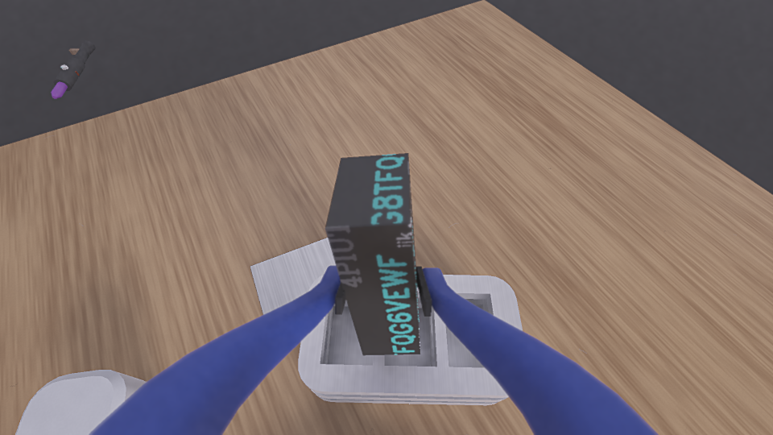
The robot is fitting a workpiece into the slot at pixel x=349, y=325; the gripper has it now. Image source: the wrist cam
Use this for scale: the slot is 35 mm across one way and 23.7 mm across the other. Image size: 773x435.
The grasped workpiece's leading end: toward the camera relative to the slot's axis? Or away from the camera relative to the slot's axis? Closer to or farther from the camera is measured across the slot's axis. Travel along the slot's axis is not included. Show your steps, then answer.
Tip at (392, 317), slot at (349, 325)
Gap along the axis ≈ 17.1 mm
Pushed straight in, it lands at (391, 329)
Its miss has a component of 7.4 px toward the camera
Scale that way ≈ 2.12 px/mm
Offset = 7.4 / 2.12 = 3.5 mm
=> toward

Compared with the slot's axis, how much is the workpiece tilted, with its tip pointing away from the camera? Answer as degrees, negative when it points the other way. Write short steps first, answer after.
Tip at (392, 317)
50 mm back along its center line: (379, 235)
If it were straight, that would be at (396, 266)
The difference has a component of 34.2 px away from the camera
At about 2.7 px/mm, that's 34.2 / 2.7 = 12.7 mm
Its upper end leans asin(12.7 / 50) = 15° that way, so its tip points toward the camera
=> -15

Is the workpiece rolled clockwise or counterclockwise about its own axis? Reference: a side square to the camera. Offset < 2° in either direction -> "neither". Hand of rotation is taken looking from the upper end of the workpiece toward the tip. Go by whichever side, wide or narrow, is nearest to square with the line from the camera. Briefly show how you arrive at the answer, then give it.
Across its tip, its midline runs from (365, 318) to (418, 316)
Square to the camera, that would run from (366, 321) to (418, 312)
So it's rolled about 9° clockwise
=> clockwise

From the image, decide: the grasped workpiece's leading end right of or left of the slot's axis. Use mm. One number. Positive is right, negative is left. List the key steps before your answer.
Tip at (392, 317), slot at (349, 325)
Gap along the axis ≈ 17.1 mm
Pushed straight in, it lands at (391, 329)
Its miss has a component of 41.5 px right
Scale that way ≈ 2.12 px/mm
Offset = 41.5 / 2.12 = 19.6 mm
=> 19.6

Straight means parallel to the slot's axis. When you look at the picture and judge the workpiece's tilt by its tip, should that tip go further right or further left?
The tip should go further left.

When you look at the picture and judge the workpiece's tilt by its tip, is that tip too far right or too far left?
The tip is too far right.

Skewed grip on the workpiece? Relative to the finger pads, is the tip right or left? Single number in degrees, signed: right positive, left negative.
7
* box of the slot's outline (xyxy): [319, 290, 375, 365]
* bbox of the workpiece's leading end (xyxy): [362, 284, 420, 355]
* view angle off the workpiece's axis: 33°
